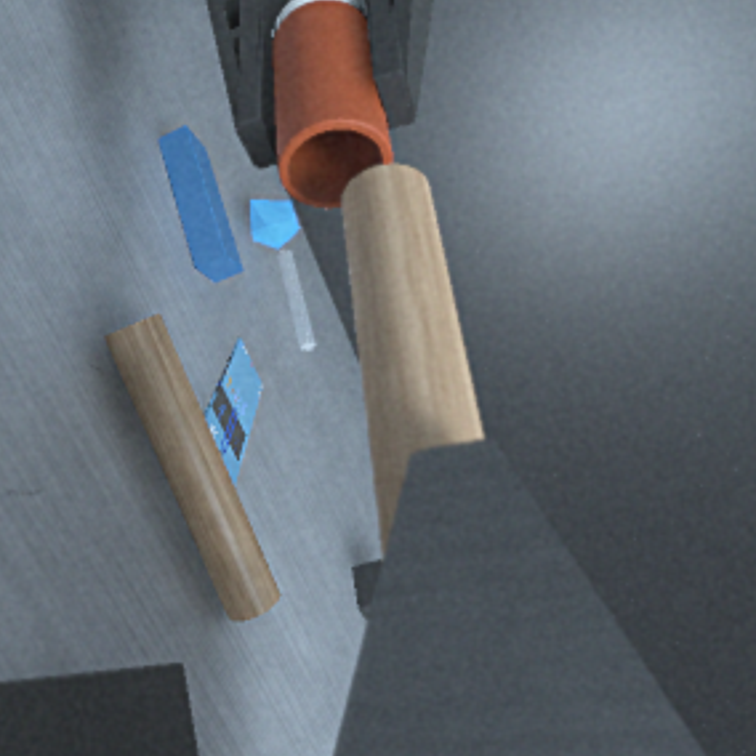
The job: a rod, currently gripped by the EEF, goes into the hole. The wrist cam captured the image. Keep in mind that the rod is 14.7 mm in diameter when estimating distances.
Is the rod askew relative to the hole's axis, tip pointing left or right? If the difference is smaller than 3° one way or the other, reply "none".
none
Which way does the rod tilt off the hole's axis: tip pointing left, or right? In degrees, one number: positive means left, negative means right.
0.0
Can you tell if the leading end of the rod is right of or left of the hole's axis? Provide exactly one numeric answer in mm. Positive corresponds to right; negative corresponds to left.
7.6
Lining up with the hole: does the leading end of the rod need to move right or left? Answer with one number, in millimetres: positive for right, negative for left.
-7.6
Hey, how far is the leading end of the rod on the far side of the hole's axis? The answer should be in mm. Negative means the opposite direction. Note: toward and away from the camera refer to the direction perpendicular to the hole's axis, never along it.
2.2
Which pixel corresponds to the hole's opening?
(335, 168)
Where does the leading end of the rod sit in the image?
(385, 198)
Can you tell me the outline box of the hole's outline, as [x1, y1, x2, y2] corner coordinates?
[287, 128, 383, 203]
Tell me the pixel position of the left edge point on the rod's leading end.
(341, 206)
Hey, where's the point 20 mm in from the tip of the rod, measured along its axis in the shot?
(400, 290)
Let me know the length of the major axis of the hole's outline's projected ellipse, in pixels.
97
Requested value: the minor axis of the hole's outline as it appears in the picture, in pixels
73
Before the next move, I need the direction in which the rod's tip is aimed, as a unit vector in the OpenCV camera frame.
[0.00, -0.84, 0.54]
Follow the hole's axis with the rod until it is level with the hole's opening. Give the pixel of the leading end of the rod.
(380, 169)
